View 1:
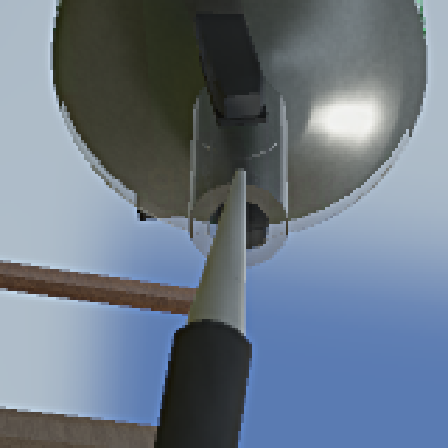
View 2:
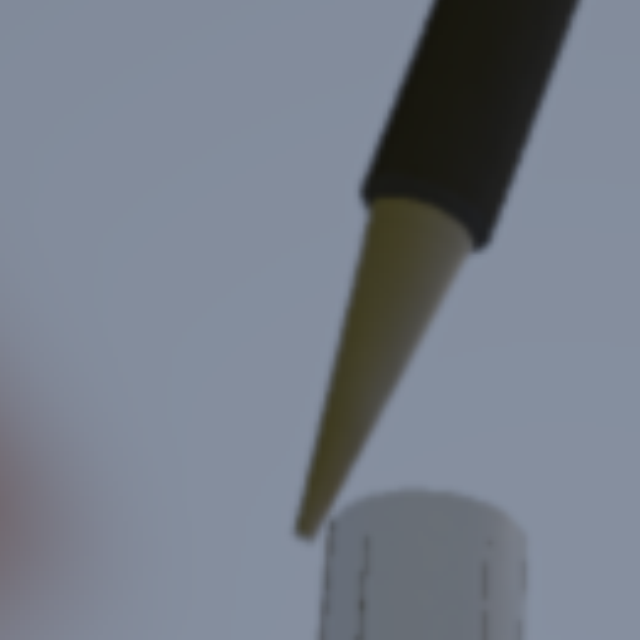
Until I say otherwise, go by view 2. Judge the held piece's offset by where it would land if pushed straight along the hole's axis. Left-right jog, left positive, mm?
-7.4 mm
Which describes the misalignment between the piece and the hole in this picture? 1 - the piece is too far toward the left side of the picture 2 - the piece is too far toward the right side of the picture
1
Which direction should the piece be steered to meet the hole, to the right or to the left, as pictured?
It should be steered to the right.
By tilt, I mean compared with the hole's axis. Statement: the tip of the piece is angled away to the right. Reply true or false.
false
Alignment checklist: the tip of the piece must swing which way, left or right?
right
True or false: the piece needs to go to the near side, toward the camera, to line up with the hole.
True
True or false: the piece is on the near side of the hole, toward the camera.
False
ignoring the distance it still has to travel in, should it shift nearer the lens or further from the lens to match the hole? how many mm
nearer the lens, 1.5 mm
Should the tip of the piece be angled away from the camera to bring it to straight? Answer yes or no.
no
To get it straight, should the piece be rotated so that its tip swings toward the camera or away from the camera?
Toward the camera
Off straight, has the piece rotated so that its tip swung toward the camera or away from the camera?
Away from the camera
